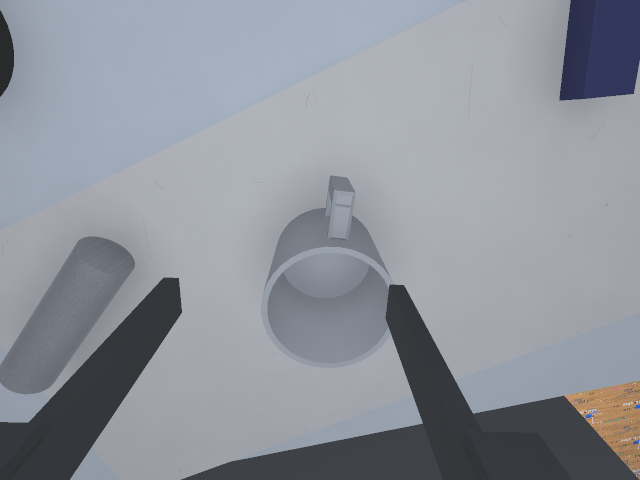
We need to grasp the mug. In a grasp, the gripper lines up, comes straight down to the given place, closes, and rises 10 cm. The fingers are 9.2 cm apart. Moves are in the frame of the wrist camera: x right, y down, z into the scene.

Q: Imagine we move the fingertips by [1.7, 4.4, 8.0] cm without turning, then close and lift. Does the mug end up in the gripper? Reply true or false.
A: false
